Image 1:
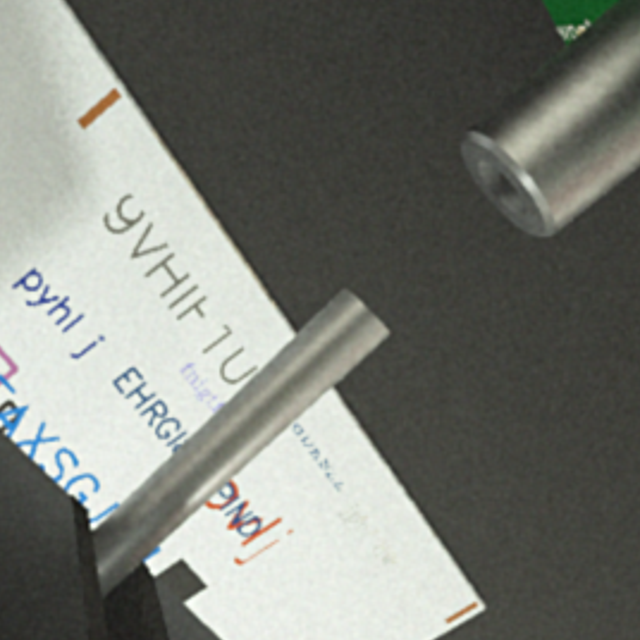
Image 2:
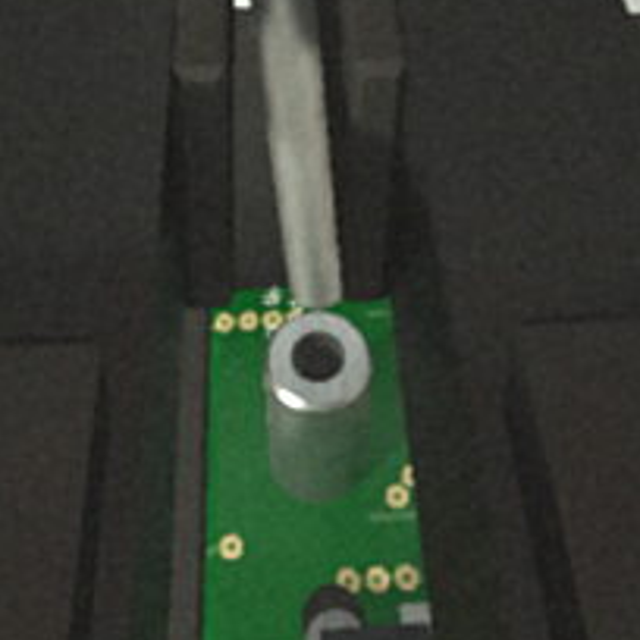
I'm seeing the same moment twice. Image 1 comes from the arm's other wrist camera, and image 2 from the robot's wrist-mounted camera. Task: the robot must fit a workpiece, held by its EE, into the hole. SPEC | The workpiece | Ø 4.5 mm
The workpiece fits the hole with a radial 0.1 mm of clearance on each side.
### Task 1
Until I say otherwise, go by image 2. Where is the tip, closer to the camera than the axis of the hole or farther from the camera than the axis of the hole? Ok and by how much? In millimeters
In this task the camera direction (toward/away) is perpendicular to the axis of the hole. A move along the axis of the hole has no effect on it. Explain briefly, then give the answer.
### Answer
Image 2: tip at (318,282), hole at (318,356)
Image 1: tip at (367,310), hole at (502,188)
Let g be the gap along the axis, d the offset away from image 2's camera, and s the offset to the right in image 2
s ≈ 0.0 mm
In image 2 it looks 5.2 mm out along the axis: 0.55 g + 0.84 d = 5.2
In image 1 it looks 10.8 mm out along the axis: 0.97 g + 0.21 d - 0.12 s = 10.8
Solving: g = 11.4 mm, d = -1.3 mm
Final answer: 1.3 mm closer

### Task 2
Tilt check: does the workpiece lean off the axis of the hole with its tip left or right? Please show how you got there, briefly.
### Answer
Tip at (318,282)
20 mm back along its center line: (296,102)
If it were straight, that would be at (317,97)
The difference has a component of 21.2 px left
At about 14.39 px/mm, that's 21.2 / 14.39 = 1.5 mm
Its tail end leans asin(1.5 / 20) = 4° that way, so its tip points right
Final answer: right

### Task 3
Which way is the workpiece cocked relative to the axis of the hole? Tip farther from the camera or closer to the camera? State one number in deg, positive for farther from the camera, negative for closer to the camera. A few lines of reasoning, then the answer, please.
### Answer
Tip at (318,282)
20 mm back along its center line: (296,102)
If it were straight, that would be at (317,97)
The difference has a component of 4.3 px closer to the camera
At about 10.66 px/mm, that's 4.3 / 10.66 = 0.4 mm
Its tail end leans asin(0.4 / 20) = 1° that way, so its tip points farther from the camera
Final answer: +1

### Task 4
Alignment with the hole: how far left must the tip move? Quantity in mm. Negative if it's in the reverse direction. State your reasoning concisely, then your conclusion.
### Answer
Tip at (318,282), hole at (318,356)
Gap along the axis ≈ 11.5 mm
Pushed straight in, it lands at (318,370)
Its miss has a component of 0.6 px right
Scale that way ≈ 11.88 px/mm
Offset = 0.6 / 11.88 = 0.1 mm
Final answer: +0.1
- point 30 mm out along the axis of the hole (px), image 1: (162,468)
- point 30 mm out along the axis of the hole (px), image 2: (316,99)
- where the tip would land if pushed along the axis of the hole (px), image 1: (511,192)
